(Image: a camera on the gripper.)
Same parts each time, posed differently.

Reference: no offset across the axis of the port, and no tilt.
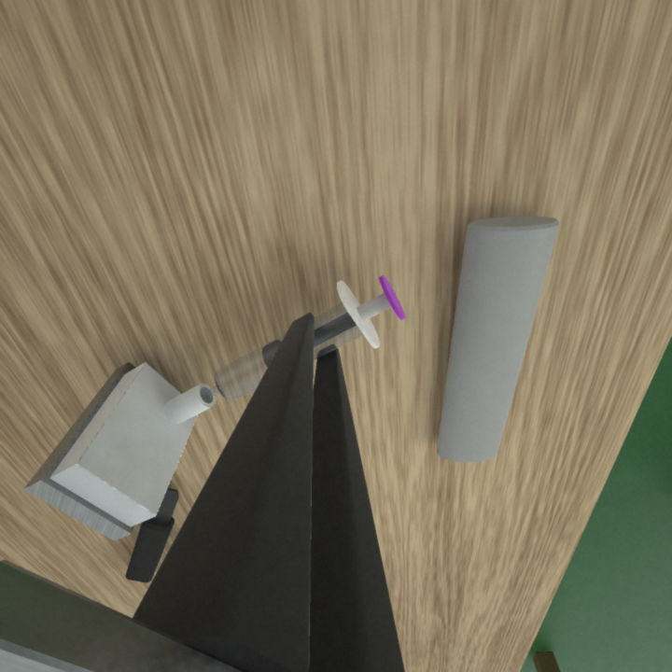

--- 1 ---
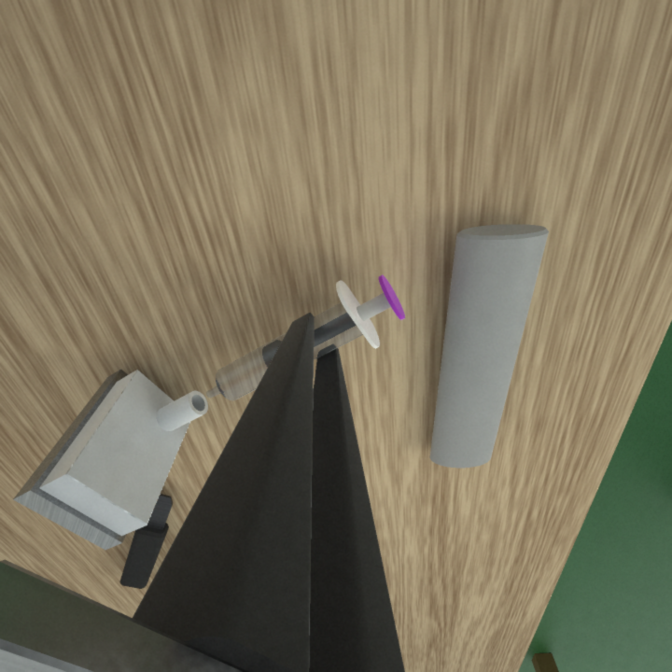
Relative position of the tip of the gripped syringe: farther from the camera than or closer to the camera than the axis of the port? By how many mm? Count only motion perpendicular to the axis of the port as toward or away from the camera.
2.3 mm farther
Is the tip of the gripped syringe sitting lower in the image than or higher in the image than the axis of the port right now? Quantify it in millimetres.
1.1 mm higher
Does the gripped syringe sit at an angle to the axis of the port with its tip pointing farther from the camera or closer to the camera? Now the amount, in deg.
1° farther

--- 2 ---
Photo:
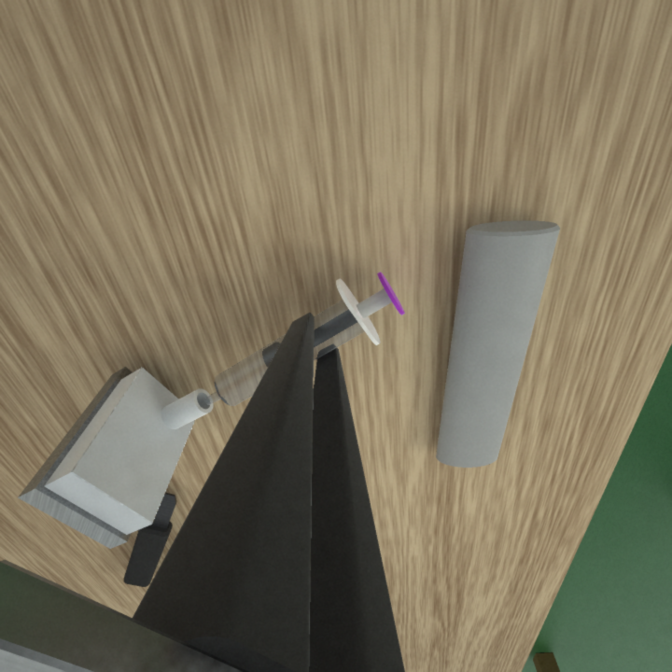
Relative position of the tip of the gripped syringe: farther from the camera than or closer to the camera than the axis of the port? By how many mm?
1.1 mm closer
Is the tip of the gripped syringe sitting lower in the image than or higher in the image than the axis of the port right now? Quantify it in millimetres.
1.1 mm lower
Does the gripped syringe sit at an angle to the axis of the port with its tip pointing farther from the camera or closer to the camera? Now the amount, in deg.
3° closer
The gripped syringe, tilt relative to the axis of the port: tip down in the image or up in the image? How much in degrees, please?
3° down

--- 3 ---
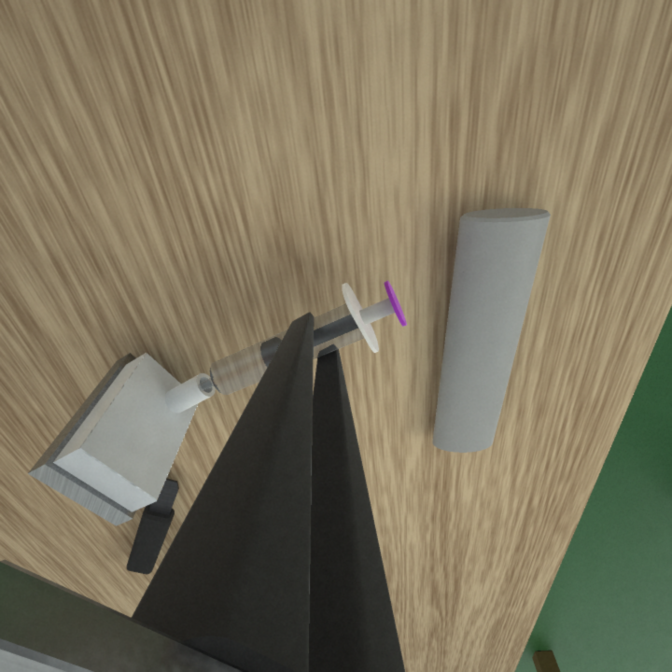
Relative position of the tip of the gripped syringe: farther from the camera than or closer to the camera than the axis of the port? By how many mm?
6.0 mm closer
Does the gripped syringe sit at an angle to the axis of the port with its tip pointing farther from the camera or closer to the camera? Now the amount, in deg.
2° closer
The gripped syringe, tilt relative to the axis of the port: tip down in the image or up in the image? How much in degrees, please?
4° up

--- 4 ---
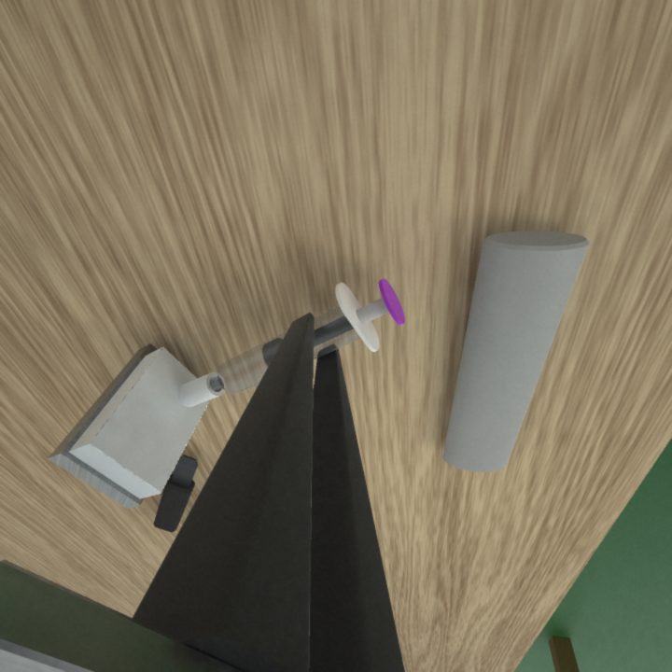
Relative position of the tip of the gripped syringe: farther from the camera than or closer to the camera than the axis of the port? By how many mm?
3.9 mm closer
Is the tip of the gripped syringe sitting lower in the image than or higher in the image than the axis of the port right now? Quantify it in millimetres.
0.5 mm lower
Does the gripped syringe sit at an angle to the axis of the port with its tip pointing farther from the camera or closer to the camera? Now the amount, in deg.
4° closer
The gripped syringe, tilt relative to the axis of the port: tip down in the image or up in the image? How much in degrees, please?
3° down

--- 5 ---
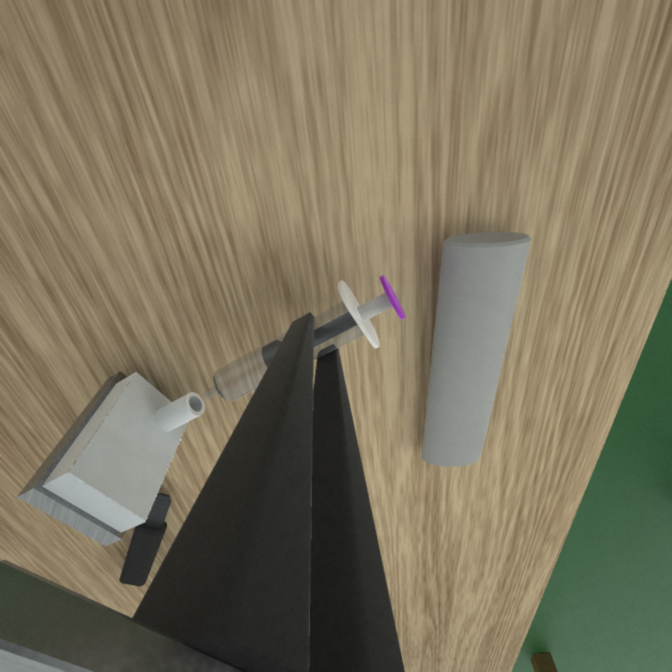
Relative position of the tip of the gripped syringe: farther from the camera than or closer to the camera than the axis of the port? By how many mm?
4.6 mm closer
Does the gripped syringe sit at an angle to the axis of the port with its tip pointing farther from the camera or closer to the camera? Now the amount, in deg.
1° closer

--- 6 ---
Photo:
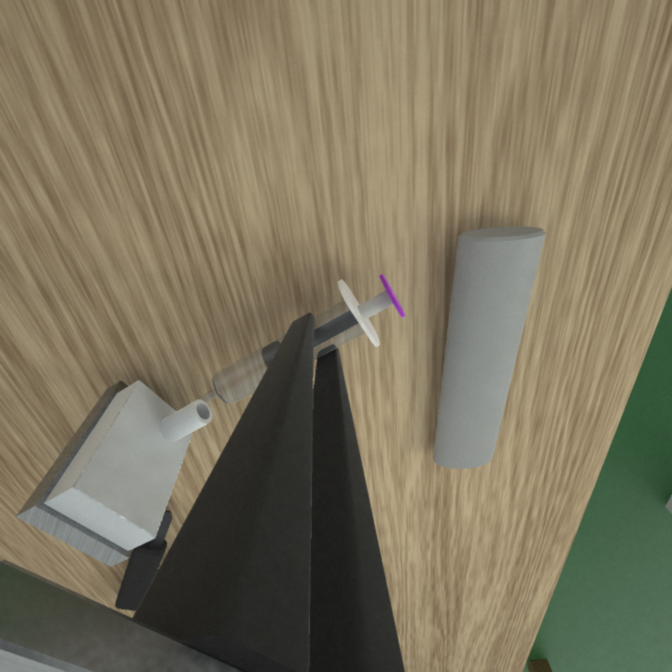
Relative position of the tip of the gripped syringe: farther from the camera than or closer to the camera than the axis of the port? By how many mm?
0.8 mm closer
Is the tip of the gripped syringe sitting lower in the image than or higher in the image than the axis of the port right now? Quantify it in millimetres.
4.6 mm higher
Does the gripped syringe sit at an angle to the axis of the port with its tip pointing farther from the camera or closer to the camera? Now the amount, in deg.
1° closer
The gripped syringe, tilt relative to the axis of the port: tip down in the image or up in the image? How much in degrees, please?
1° up

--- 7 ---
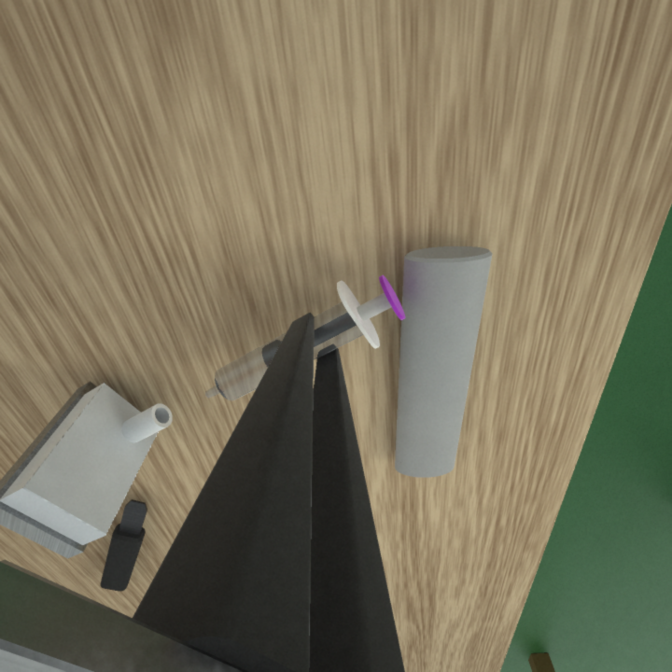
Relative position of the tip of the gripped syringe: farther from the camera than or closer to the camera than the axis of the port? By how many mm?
1.9 mm farther
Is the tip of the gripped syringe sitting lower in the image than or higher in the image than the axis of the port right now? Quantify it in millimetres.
1.3 mm lower
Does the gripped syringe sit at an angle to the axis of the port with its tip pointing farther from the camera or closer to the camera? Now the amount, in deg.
0°
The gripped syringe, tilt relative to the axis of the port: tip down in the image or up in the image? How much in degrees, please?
0°
